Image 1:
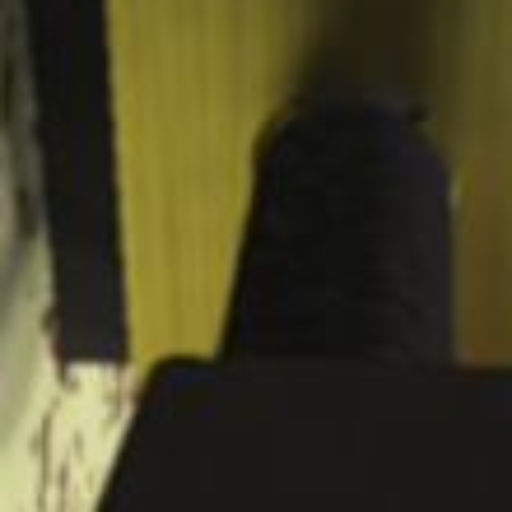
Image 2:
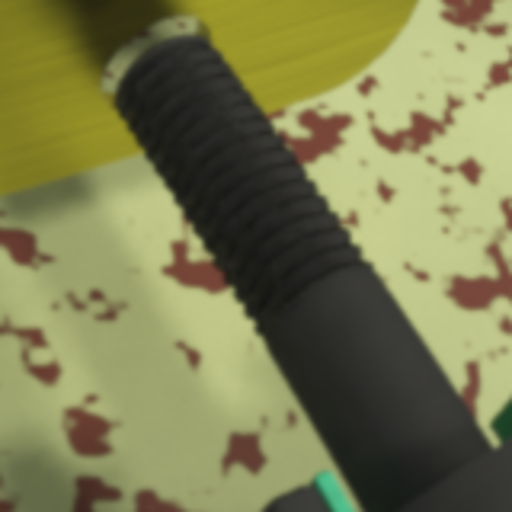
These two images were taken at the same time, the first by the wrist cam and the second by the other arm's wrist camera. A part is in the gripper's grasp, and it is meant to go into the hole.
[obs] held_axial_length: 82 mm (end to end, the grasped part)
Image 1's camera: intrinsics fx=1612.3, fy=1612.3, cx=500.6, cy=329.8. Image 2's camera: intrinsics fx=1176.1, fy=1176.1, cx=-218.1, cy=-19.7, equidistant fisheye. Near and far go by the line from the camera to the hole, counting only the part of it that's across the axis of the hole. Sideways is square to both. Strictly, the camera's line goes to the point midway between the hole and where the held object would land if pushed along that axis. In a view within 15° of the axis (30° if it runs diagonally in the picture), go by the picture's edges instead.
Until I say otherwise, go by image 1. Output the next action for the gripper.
It's lined up and straight, so slide it straight in.
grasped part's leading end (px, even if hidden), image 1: (352, 189)
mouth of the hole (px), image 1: (352, 180)
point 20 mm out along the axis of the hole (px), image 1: (340, 310)
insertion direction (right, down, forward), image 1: [-0.04, -0.53, 0.85]
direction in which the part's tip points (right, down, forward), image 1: [-0.04, -0.52, 0.85]
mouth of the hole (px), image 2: (157, 66)
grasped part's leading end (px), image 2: (163, 75)
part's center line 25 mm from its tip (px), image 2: (260, 217)
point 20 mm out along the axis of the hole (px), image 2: (234, 175)
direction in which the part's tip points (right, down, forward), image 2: [-0.28, -0.63, 0.73]
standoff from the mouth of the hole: 2 mm
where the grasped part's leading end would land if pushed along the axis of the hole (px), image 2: (156, 66)
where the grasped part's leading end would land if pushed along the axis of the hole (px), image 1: (353, 179)
